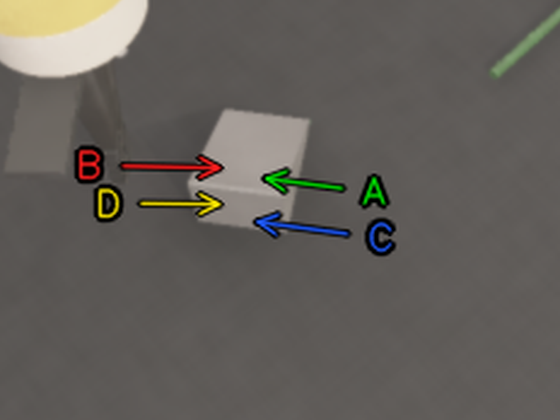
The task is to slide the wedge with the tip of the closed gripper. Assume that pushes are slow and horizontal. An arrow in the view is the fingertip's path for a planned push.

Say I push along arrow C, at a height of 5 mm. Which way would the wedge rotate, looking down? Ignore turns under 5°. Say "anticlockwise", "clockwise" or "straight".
clockwise
